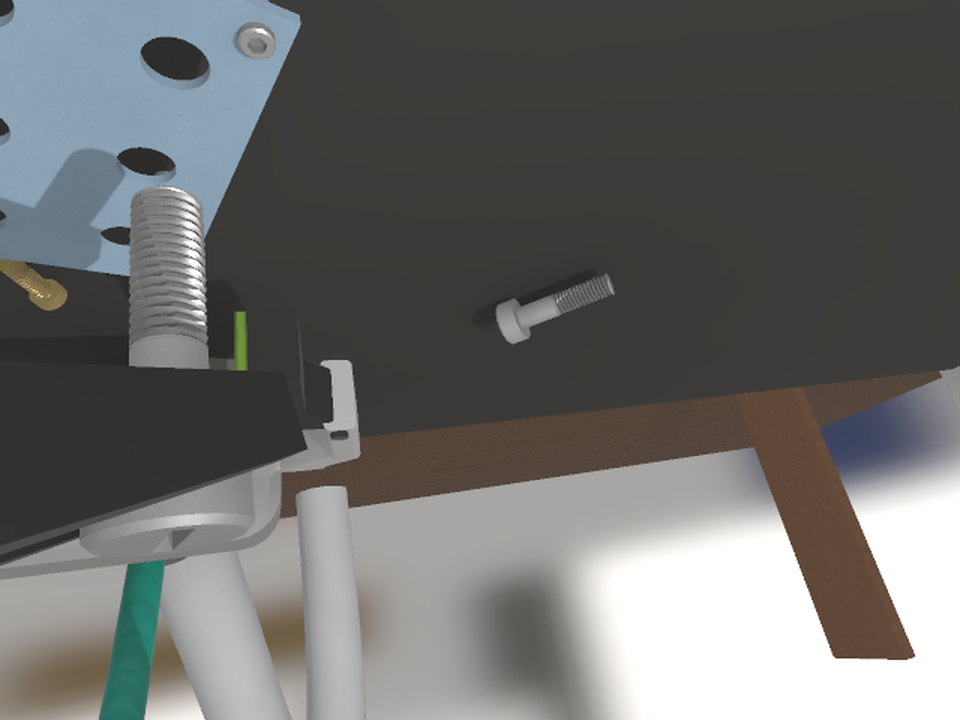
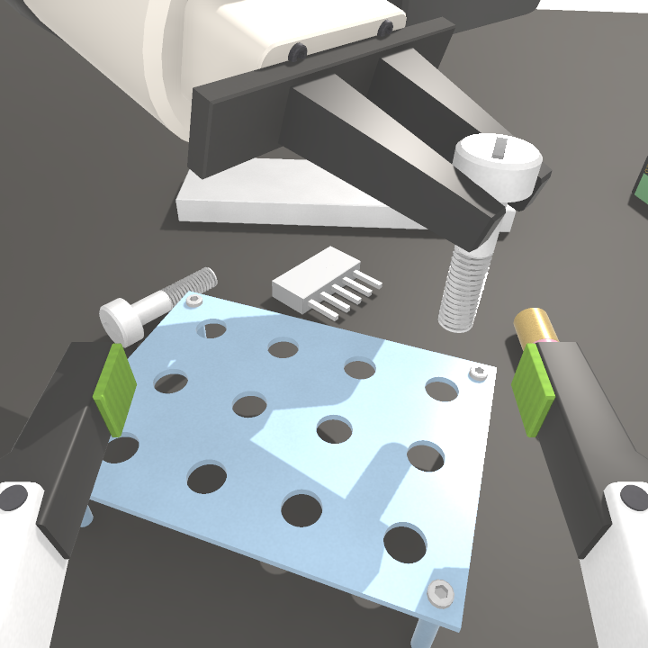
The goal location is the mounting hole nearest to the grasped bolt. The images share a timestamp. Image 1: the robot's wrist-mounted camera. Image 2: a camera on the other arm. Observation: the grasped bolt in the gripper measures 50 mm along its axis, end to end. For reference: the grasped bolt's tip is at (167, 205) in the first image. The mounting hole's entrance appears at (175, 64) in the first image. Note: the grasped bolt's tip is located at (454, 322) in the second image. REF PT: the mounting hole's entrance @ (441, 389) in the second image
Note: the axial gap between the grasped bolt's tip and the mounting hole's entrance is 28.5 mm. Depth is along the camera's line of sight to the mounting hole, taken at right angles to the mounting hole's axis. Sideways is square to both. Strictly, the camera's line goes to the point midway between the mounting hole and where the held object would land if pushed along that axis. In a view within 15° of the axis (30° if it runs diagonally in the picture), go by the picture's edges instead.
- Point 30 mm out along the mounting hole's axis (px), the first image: (177, 209)
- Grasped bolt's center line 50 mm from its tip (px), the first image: (172, 538)
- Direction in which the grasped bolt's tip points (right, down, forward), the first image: [-0.20, -0.91, 0.37]
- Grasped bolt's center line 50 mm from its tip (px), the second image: (499, 149)
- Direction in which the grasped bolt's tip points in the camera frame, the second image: [-0.04, 0.77, 0.64]
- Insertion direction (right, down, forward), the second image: [-0.04, 0.76, 0.65]
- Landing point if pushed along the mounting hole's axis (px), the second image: (437, 391)
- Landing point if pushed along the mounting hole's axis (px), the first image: (166, 68)

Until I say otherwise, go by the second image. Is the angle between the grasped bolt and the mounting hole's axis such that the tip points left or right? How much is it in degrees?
0 degrees

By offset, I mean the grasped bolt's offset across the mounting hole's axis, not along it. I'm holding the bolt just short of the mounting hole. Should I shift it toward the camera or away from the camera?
I should shift it away from the camera.

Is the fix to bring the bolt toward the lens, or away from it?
Away from the lens, 1.5 mm.

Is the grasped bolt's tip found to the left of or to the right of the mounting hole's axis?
Left

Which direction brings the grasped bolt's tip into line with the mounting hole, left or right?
Right

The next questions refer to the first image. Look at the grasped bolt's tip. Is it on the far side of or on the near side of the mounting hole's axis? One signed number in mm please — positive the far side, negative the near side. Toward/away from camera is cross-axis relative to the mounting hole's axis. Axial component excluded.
1.2

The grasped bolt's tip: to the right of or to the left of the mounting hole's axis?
Left

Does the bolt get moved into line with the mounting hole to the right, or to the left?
right
